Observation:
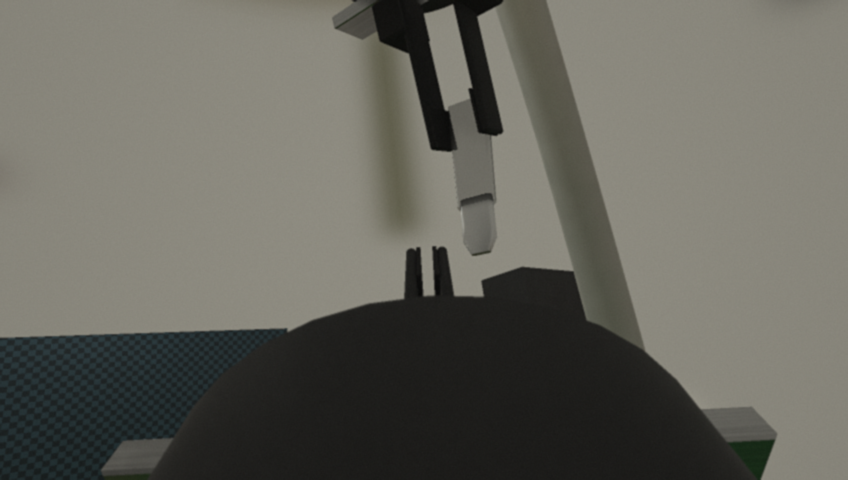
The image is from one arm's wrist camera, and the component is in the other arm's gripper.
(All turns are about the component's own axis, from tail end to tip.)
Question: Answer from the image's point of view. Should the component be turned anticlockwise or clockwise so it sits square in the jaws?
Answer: anticlockwise
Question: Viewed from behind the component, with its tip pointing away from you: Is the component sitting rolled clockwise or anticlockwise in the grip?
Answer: anticlockwise
